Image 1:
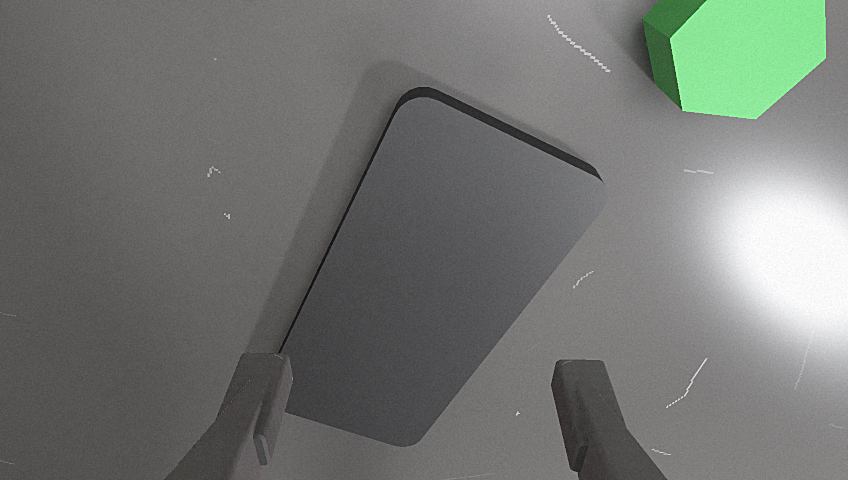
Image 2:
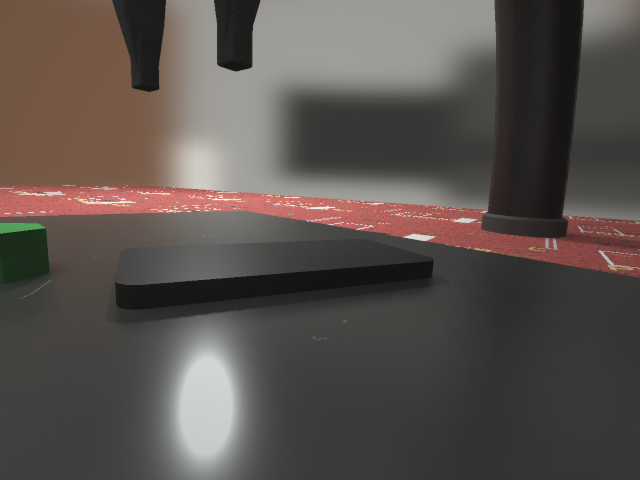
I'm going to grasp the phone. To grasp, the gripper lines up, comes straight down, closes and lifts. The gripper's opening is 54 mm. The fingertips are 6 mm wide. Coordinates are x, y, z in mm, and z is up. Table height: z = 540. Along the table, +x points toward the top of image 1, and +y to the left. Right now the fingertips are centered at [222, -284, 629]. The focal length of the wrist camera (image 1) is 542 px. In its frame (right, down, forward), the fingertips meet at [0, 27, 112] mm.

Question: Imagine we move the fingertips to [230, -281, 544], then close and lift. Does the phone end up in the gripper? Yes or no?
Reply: No
